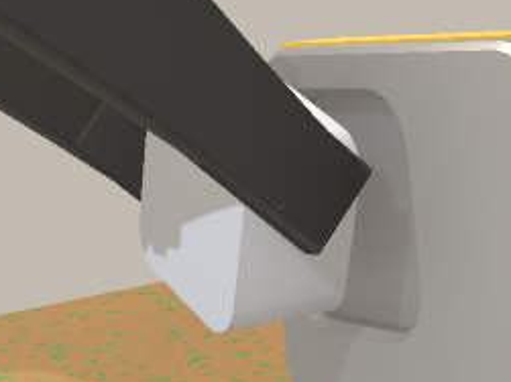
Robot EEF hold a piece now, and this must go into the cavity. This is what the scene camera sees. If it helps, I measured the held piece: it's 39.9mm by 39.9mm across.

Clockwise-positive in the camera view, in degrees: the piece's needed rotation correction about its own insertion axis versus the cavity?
-23°

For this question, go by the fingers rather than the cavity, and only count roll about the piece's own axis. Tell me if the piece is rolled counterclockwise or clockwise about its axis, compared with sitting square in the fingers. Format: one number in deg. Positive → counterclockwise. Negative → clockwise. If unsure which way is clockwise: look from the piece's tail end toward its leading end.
-23

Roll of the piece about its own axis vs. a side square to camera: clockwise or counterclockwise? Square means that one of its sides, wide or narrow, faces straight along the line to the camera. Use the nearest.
clockwise

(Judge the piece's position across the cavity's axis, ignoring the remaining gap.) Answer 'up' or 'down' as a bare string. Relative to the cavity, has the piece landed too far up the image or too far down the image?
up

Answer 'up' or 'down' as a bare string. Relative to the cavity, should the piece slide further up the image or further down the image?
down

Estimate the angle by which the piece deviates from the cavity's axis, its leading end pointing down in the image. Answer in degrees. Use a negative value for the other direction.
0

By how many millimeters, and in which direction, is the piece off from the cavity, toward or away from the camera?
6 mm away from the camera

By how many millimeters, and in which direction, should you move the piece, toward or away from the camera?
6 mm toward the camera

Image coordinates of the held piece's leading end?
[301, 192]

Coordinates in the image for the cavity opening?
[344, 214]

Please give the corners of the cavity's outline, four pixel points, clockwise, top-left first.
[275, 97], [397, 98], [419, 341], [298, 315]

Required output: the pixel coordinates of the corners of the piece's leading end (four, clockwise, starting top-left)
[263, 64], [365, 145], [340, 324], [244, 235]

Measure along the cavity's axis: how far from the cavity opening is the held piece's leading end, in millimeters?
6 mm

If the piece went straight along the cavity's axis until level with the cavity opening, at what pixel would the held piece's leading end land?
[326, 188]

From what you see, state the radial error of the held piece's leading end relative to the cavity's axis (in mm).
8
